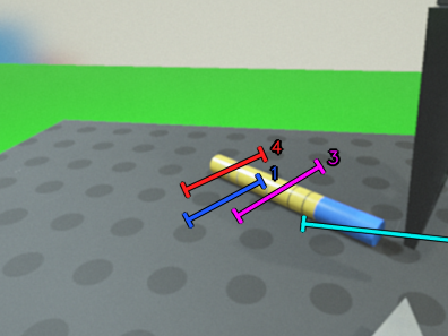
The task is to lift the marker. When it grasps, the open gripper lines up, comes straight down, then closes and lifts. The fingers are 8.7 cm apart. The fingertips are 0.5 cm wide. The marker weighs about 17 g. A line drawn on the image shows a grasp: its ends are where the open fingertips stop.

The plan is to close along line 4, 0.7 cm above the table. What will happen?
It's held firmly, and lifts cleanly.
